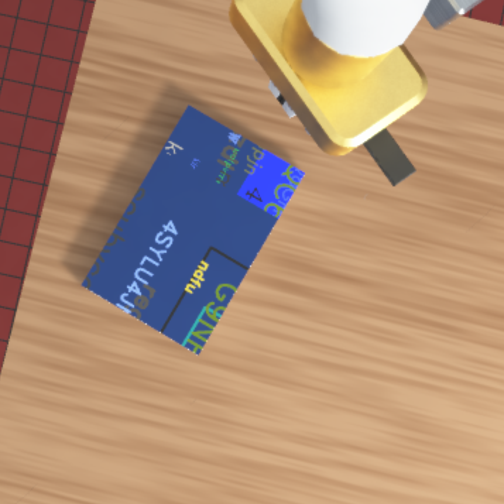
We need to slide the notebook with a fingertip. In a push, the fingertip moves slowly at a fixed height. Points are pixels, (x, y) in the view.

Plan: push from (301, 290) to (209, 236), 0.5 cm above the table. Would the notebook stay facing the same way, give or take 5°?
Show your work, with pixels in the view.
In the view, it goes mostly left.
The center of mass is at (193, 229).
The push's line passes through the center of mass.
Pushing left, through the center of mass, slides it with almost no turn.
Answer: Yes.
